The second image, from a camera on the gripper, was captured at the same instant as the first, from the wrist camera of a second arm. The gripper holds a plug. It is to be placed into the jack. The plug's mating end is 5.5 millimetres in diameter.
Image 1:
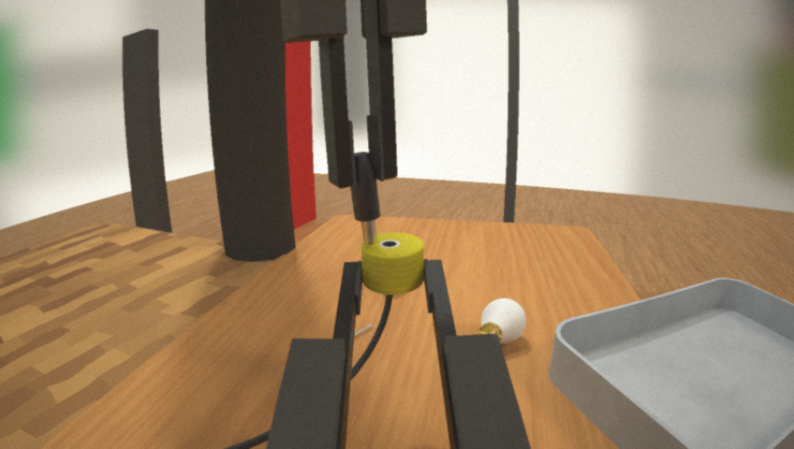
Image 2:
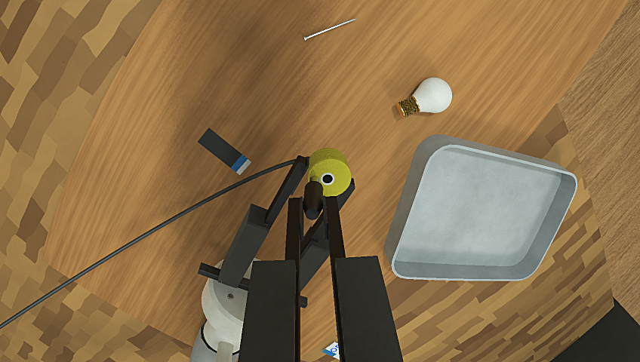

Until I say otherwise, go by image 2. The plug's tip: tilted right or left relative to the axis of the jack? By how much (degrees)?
5° right
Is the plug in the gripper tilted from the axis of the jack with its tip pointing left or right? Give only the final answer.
Right
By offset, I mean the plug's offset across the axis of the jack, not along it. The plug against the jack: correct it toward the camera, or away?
away
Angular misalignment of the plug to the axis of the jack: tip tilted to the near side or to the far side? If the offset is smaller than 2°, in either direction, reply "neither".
neither
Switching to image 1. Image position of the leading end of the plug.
[371, 243]
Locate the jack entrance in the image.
[389, 244]
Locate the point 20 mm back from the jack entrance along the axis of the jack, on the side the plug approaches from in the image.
[388, 195]
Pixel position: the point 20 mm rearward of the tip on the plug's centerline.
[364, 193]
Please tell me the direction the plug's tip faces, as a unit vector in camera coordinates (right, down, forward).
[0.09, 0.92, 0.38]
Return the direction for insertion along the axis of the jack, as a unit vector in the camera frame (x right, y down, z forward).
[0.02, 0.93, 0.35]
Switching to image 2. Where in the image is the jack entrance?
[327, 178]
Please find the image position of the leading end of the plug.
[314, 179]
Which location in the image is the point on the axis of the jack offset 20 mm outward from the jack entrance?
[330, 197]
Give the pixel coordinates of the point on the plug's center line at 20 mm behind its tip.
[313, 197]
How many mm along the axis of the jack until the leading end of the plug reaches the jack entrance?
2 mm
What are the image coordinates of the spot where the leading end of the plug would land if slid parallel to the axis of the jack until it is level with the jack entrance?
[314, 177]
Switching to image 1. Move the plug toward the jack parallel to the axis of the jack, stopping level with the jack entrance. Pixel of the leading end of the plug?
[371, 246]
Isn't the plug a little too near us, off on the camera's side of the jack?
Yes
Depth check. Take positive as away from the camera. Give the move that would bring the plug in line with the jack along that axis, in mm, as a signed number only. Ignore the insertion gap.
+2
